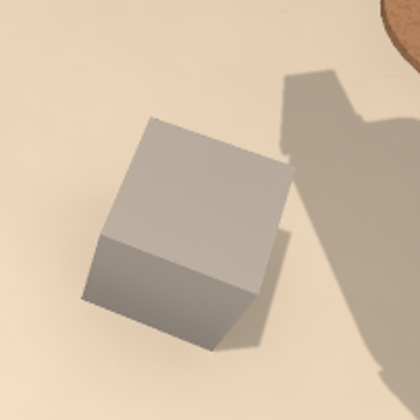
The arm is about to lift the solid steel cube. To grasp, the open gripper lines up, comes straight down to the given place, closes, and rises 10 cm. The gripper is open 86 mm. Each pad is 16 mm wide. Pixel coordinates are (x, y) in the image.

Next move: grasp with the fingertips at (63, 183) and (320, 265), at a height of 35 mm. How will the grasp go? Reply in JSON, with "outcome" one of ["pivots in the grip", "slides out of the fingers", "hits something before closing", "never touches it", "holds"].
{"outcome": "holds"}
